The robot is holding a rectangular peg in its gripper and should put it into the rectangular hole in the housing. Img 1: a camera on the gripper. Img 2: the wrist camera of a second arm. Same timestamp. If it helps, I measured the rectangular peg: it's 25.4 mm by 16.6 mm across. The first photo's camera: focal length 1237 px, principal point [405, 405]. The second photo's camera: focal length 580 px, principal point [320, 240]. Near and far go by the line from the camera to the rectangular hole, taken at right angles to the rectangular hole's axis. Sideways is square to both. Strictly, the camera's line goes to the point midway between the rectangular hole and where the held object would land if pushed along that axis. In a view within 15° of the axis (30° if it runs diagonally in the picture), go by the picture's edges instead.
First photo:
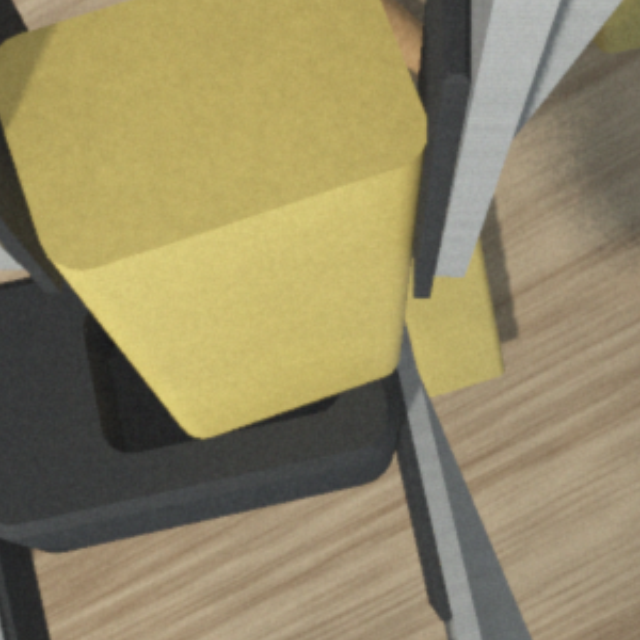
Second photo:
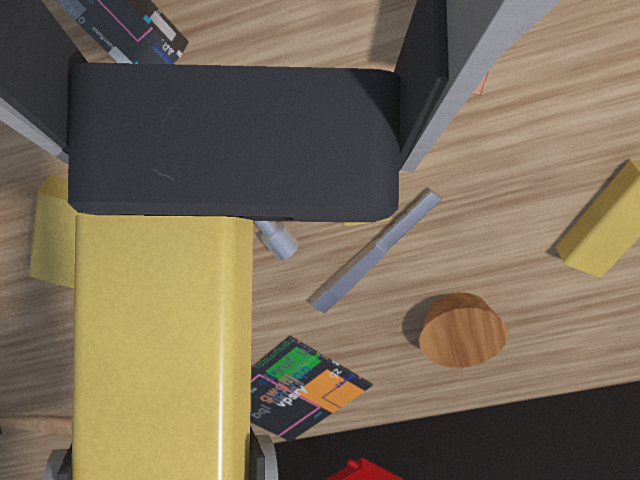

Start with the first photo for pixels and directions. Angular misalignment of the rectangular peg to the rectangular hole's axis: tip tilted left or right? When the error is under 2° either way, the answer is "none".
none

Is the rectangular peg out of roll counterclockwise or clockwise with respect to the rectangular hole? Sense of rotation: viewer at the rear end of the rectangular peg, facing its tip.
counterclockwise

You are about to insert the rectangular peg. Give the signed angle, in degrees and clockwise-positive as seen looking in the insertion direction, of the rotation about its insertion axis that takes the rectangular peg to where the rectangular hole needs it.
+7.0°

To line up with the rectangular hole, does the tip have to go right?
no

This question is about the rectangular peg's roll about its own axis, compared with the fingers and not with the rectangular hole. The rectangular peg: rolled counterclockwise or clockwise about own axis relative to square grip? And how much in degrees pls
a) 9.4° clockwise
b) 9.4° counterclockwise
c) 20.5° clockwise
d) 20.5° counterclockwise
d

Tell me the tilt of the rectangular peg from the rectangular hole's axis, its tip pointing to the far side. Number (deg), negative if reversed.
0.0

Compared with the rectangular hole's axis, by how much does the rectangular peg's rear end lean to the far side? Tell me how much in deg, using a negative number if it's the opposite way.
0.0
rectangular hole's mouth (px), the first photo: [212, 355]
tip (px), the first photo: [273, 337]
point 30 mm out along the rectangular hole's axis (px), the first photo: [171, 273]
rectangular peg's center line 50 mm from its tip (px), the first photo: [224, 159]
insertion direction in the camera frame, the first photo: [-0.03, 0.20, 0.98]
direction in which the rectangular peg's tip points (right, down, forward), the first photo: [-0.03, 0.20, 0.98]
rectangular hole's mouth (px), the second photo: [211, 217]
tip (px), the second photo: [169, 218]
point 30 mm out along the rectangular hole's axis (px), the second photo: [209, 401]
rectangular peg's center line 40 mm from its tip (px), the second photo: [165, 462]
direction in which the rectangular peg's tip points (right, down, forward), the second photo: [0.01, -1.00, 0.00]
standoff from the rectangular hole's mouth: 0.2 mm
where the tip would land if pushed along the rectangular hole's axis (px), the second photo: [169, 217]
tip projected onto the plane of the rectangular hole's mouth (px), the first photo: [274, 337]
